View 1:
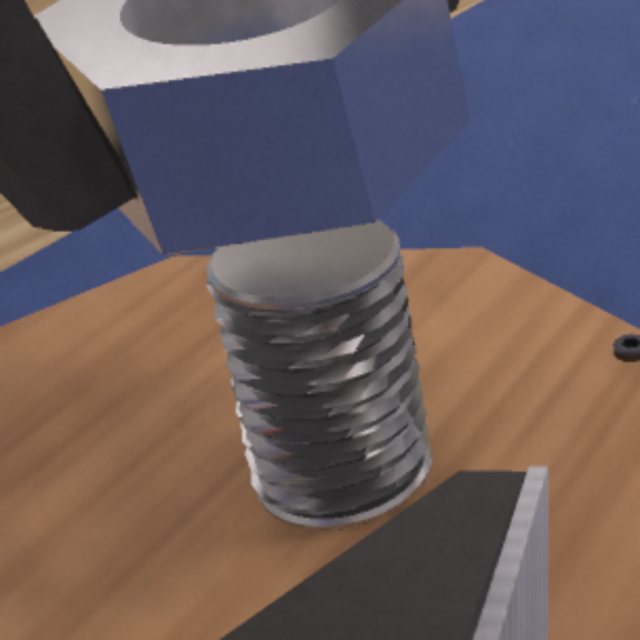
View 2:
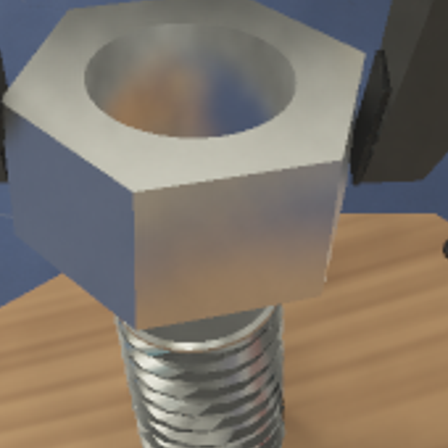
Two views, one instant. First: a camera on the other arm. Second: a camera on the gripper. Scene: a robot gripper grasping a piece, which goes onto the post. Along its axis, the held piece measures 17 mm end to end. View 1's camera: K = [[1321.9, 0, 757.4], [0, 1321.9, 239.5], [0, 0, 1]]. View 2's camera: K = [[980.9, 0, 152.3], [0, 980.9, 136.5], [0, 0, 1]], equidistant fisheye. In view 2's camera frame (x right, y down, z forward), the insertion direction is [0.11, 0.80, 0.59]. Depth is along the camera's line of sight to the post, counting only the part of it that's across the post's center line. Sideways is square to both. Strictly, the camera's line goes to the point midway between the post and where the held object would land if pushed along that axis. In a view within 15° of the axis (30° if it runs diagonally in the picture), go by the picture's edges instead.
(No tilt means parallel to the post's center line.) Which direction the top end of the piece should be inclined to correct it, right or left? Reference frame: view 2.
It should be inclined to the left.
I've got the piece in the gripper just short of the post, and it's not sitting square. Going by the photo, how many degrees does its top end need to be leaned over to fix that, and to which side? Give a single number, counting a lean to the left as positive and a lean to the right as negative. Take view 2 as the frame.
6°
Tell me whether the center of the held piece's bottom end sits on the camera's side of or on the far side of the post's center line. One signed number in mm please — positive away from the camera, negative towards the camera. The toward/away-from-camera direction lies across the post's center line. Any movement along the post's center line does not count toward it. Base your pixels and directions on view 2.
0
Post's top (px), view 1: [304, 250]
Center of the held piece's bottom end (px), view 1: [284, 151]
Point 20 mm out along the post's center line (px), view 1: [271, 71]
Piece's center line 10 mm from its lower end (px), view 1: [257, 61]
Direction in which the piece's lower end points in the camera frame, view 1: [0.04, 0.81, 0.58]
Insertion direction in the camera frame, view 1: [-0.01, 0.86, 0.50]
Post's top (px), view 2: [195, 284]
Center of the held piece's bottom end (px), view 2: [187, 210]
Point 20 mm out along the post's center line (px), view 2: [179, 144]
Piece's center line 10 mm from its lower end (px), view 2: [189, 134]
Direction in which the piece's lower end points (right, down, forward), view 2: [0.00, 0.81, 0.59]
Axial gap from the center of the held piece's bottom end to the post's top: 11 mm
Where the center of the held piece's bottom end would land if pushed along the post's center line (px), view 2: [195, 285]
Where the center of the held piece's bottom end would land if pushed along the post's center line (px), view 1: [302, 249]
